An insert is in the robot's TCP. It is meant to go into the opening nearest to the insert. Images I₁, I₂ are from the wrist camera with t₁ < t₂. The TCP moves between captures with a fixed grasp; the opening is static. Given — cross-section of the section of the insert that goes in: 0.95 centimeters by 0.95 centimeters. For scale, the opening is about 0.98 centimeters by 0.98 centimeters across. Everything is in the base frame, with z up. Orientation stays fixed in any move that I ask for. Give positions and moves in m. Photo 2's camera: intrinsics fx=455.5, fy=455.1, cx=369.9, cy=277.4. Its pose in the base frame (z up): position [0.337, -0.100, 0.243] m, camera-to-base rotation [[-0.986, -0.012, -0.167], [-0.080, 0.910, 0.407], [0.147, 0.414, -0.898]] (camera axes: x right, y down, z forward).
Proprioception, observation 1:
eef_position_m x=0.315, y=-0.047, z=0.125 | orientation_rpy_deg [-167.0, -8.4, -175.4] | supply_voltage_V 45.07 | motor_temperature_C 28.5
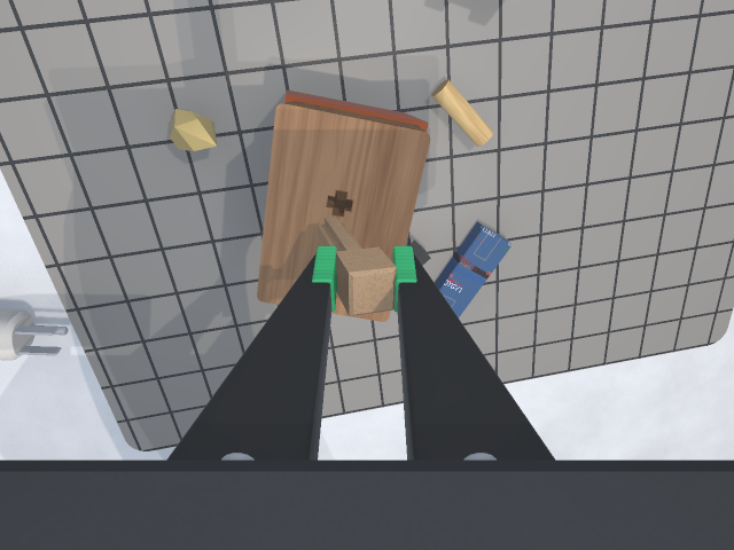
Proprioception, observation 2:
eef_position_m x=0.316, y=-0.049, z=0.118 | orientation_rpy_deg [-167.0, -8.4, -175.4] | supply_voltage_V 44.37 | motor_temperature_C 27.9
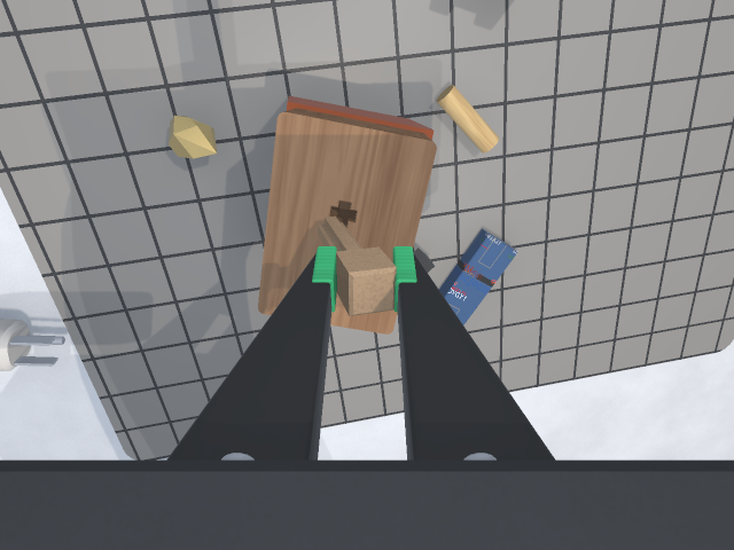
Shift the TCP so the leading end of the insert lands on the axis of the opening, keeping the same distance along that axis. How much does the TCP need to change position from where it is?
x=-0.004, y=-0.004, z=0.001
